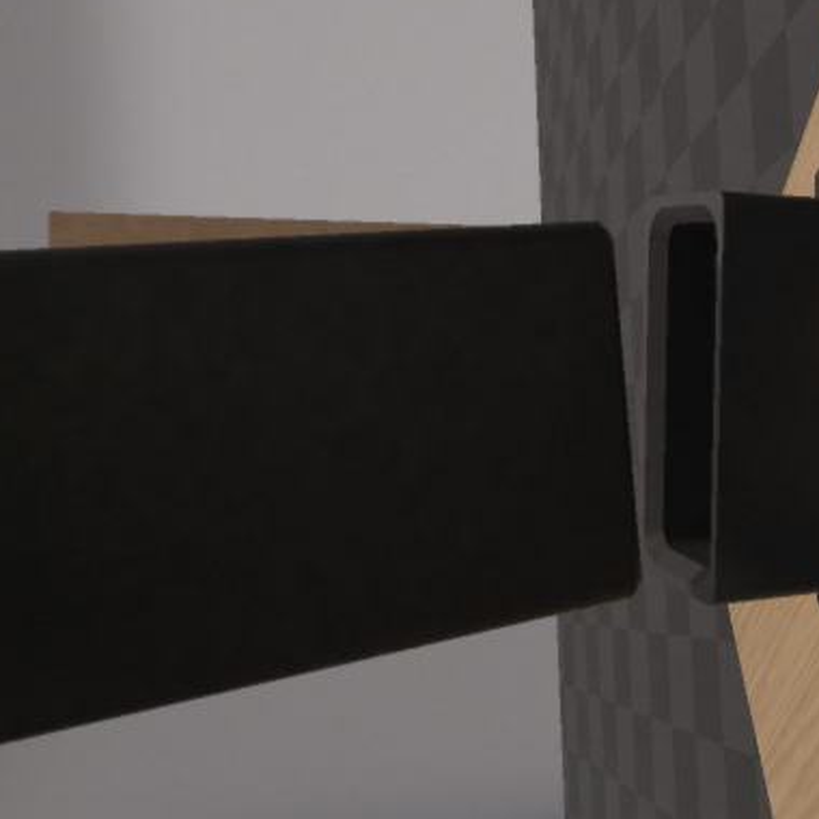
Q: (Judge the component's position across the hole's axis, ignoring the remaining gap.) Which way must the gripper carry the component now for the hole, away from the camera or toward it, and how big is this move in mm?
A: Away from the camera, 9.3 mm.

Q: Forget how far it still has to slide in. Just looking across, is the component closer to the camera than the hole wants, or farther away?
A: closer

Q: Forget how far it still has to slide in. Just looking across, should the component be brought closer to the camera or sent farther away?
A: farther away

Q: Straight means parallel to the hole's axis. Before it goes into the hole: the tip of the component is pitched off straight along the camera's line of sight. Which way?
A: Away from the lens

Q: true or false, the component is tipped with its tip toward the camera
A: false

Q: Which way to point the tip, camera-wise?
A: Toward the camera.

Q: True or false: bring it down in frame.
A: False

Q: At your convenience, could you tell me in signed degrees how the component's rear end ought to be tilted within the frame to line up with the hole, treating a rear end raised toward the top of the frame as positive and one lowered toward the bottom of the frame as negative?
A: +5.9°
